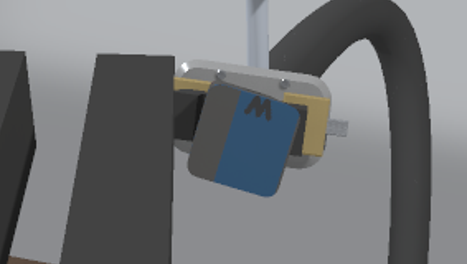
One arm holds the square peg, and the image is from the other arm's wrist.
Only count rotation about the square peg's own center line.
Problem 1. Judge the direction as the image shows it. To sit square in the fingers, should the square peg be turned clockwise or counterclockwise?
Counterclockwise
